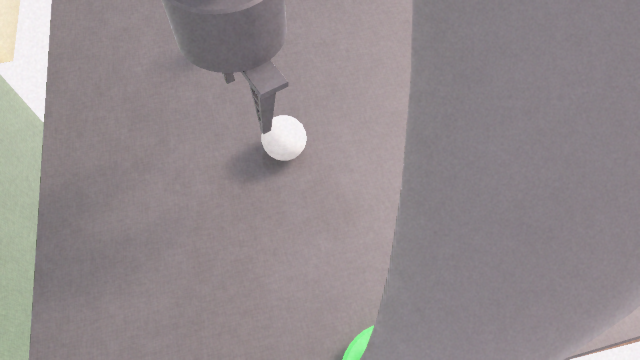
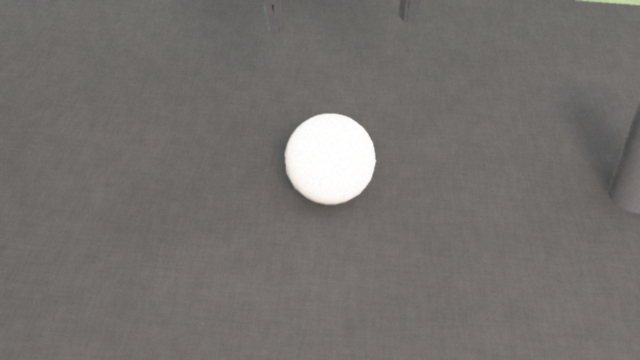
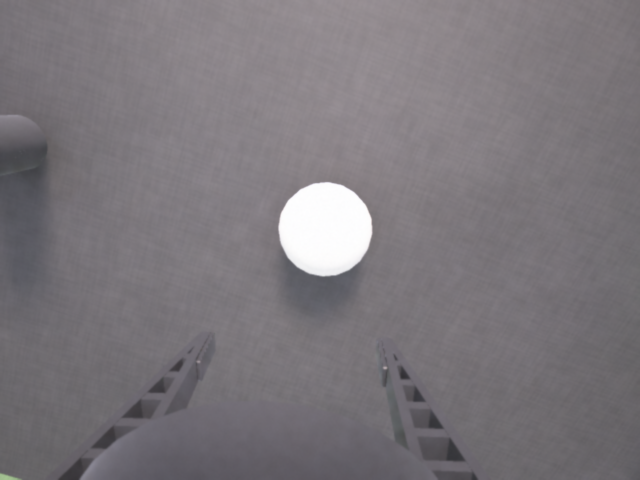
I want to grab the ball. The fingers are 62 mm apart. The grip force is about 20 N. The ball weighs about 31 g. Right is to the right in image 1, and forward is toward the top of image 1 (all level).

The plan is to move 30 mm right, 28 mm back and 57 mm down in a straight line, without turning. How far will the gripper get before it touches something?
About 60 mm
